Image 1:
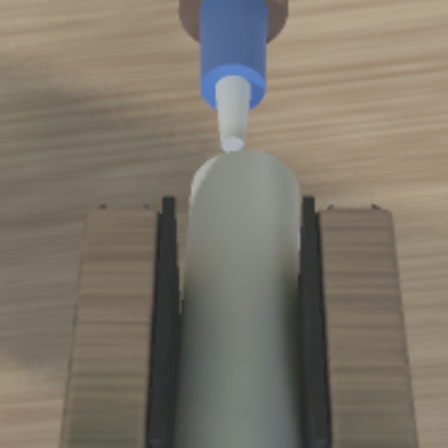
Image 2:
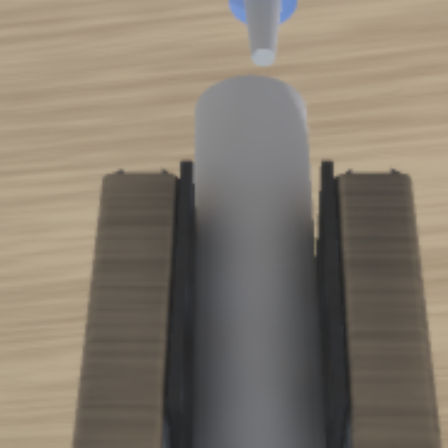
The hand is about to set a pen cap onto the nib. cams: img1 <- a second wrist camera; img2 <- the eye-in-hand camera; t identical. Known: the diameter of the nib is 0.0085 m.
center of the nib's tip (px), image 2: [263, 57]
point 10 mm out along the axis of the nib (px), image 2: [263, 124]
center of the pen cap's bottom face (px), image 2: [250, 110]
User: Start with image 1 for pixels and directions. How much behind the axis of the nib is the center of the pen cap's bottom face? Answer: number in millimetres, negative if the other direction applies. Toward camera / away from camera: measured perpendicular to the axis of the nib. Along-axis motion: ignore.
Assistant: -0.6
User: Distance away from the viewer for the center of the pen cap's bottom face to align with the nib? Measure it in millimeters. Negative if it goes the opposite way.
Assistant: +0.6
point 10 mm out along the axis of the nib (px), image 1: [232, 211]
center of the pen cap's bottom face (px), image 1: [245, 190]
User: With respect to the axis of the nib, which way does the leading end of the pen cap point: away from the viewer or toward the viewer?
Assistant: away
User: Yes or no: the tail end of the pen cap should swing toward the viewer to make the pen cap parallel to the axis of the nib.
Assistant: no
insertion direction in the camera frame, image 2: [0.00, -0.71, 0.70]
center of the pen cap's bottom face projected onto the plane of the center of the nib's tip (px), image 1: [244, 141]
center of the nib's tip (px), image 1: [232, 145]
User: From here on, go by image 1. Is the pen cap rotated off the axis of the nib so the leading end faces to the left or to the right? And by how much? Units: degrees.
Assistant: right, 1°
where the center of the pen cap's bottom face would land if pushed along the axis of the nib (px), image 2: [250, 61]
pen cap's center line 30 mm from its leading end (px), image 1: [237, 411]
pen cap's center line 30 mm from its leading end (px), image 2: [258, 371]
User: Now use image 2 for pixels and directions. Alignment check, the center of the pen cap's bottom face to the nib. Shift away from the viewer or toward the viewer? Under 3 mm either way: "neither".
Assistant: neither
